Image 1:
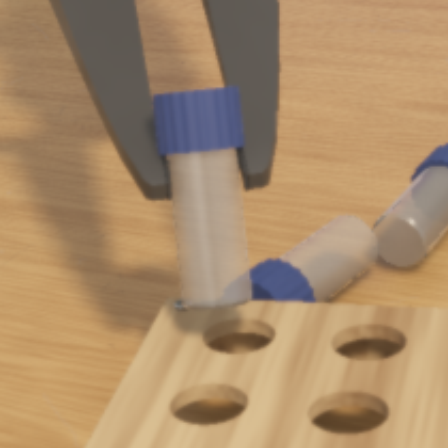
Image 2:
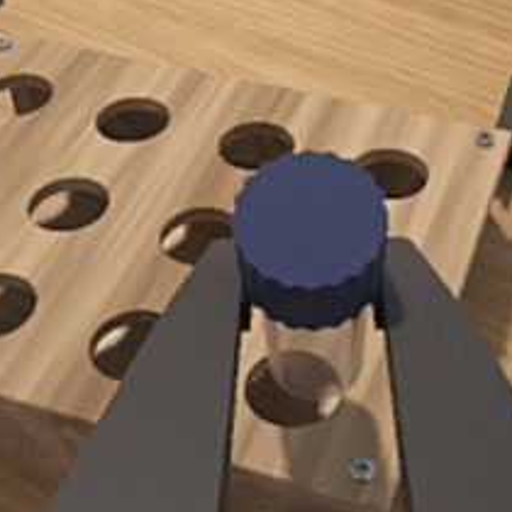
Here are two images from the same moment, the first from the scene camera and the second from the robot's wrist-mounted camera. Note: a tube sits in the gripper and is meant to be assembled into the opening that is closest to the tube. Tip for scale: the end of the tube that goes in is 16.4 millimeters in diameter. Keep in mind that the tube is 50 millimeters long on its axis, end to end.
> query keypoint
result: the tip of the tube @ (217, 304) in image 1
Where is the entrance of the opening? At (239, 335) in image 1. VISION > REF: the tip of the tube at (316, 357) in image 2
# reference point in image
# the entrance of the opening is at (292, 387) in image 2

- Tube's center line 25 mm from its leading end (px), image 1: (206, 197)
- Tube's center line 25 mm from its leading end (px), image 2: (313, 297)
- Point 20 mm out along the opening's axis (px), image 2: (289, 311)
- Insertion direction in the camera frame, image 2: [0.02, 0.73, 0.68]
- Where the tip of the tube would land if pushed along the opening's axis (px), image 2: (316, 388)
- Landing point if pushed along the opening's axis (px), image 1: (220, 337)
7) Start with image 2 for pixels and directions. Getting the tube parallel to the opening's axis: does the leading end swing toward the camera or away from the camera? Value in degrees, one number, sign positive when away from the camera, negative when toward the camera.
-19
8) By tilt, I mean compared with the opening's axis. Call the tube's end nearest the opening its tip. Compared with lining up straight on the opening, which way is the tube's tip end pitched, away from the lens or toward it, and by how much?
Away from the lens, 19°
